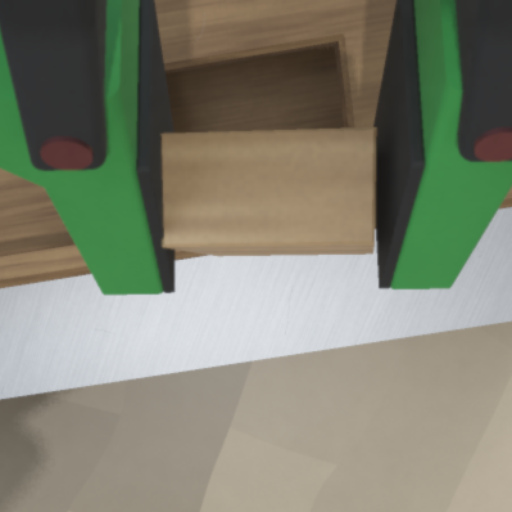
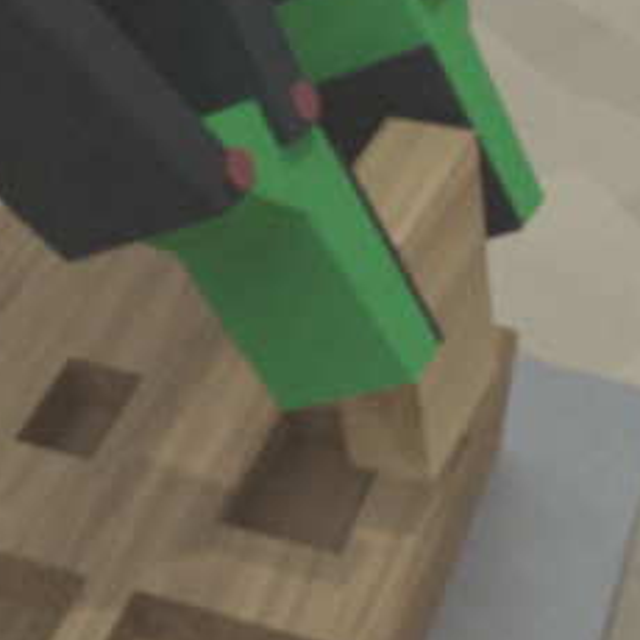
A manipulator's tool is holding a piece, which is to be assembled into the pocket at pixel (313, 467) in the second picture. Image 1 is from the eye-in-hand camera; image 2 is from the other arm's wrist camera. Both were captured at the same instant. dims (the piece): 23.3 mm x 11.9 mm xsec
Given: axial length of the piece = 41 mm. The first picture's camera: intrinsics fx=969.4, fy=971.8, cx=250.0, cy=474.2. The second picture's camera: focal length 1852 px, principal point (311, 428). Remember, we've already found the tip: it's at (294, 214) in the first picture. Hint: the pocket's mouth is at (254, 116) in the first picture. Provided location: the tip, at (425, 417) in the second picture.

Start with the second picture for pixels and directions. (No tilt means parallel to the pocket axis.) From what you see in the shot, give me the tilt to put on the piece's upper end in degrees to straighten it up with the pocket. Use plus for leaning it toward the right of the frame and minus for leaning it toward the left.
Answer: 11°
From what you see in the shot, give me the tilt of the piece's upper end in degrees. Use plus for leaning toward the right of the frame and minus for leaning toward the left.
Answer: -11°
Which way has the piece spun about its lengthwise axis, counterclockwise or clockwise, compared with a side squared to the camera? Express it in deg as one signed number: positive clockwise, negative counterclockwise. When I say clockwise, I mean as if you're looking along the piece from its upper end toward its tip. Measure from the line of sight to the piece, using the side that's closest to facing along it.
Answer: 29
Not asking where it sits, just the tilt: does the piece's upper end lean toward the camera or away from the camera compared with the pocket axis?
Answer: Toward
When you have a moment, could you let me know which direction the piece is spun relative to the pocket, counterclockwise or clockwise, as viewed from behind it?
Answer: Clockwise
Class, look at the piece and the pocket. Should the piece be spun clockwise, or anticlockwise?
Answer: anticlockwise
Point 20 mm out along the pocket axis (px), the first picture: (254, 115)
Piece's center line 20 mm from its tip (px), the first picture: (283, 203)
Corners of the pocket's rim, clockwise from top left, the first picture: (152, 72), (339, 40), (352, 159), (173, 189)
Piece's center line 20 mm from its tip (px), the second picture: (410, 306)
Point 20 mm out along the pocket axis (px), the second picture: (320, 358)
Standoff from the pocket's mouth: 11 mm
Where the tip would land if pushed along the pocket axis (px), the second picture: (418, 475)
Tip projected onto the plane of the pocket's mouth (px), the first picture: (292, 208)
